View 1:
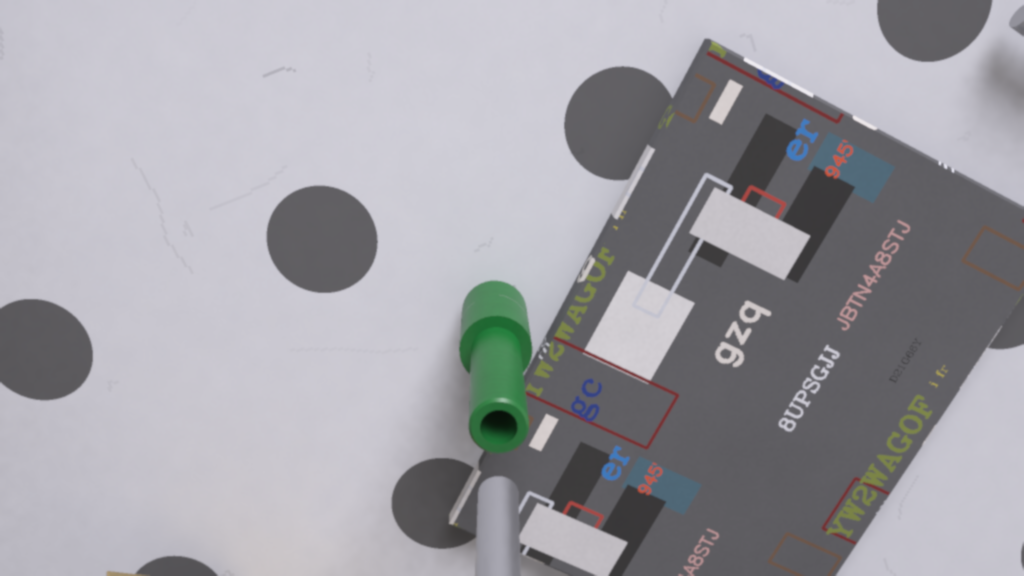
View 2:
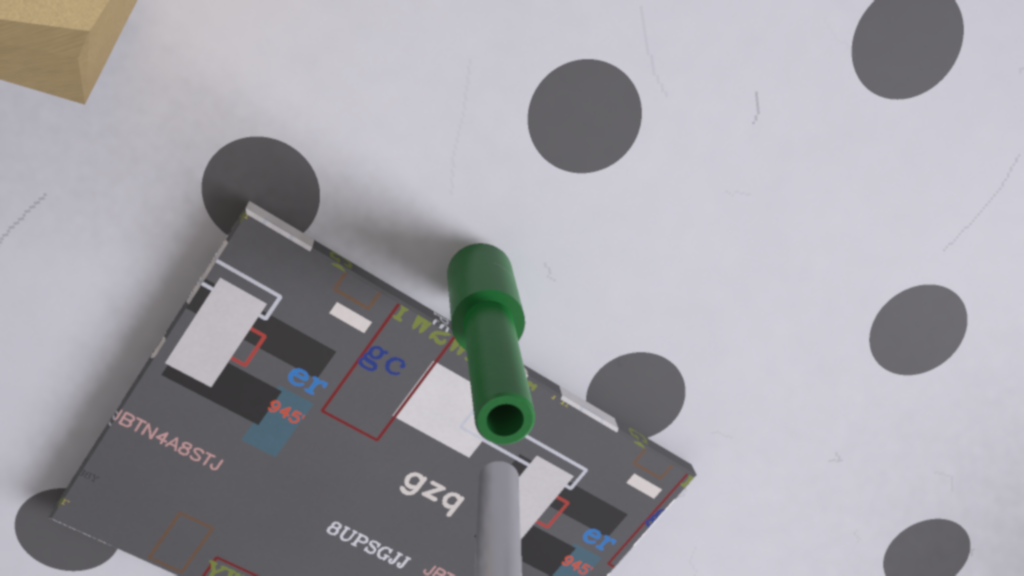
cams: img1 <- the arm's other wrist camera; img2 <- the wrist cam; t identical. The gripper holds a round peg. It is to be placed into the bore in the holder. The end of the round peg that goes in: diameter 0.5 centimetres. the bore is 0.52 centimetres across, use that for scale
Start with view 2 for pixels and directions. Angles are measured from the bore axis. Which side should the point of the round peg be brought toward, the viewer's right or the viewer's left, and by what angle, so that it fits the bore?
The viewer's left, 5°

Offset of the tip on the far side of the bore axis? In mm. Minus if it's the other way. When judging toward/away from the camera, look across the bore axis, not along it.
-0.9

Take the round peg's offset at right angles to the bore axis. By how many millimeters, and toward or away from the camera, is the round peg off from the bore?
0.9 mm toward the camera.

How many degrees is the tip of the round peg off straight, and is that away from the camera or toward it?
3°, away from the camera

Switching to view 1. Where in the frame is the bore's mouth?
x=498, y=427

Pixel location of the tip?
x=498, y=493

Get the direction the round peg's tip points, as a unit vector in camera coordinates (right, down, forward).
[-0.01, -0.36, 0.93]

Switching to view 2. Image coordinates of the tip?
x=498, y=478

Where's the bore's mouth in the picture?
x=505, y=420

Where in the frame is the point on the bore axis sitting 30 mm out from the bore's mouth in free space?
x=530, y=565

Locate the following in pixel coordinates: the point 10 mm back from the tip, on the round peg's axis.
x=498, y=528

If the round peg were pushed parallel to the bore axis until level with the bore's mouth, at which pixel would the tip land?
x=489, y=416

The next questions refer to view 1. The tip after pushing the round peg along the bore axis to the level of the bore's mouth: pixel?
x=496, y=442

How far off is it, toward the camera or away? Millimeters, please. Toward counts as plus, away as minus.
-2.2 mm

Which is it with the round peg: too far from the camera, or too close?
Too far from the camera, 2.2 mm.
